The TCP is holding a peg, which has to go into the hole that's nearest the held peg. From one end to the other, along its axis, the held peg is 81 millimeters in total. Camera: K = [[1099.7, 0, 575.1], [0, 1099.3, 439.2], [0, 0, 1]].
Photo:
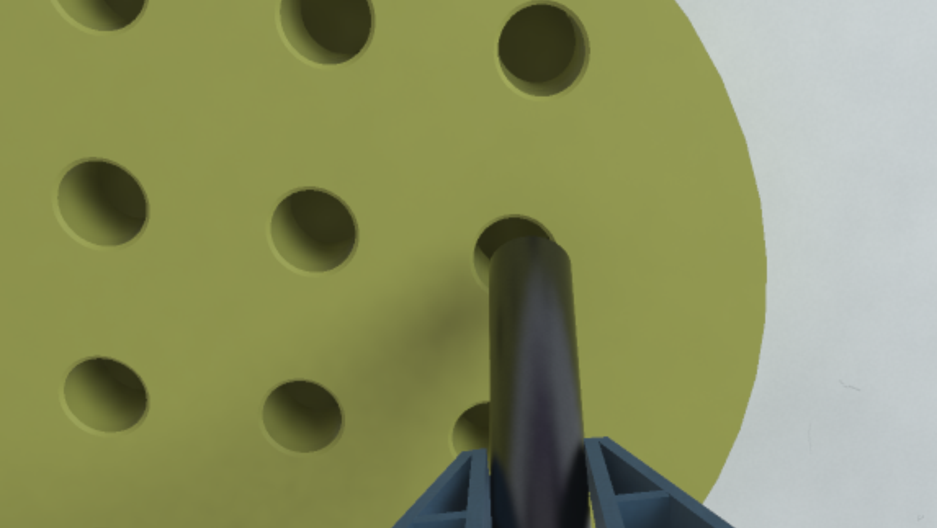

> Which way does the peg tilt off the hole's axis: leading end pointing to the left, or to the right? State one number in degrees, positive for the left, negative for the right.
-1
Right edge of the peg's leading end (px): [571, 268]
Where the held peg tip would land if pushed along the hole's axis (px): [528, 254]
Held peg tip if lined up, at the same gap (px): [515, 273]
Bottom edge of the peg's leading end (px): [530, 299]
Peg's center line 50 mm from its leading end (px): [539, 489]
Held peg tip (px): [530, 268]
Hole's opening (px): [514, 259]

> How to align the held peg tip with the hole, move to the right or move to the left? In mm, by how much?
Left, 2.6 mm

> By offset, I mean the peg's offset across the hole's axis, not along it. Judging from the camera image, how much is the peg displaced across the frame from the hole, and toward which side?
2.6 mm toward the right
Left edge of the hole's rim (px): [473, 259]
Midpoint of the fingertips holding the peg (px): [537, 465]
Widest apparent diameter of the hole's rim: 82 px
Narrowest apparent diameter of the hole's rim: 79 px

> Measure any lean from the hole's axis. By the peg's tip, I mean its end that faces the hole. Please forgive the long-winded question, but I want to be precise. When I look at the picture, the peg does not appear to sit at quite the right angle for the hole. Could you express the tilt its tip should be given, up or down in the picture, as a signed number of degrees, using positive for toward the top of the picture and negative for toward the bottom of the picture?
-26°
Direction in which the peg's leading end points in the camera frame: [-0.05, -0.76, 0.64]
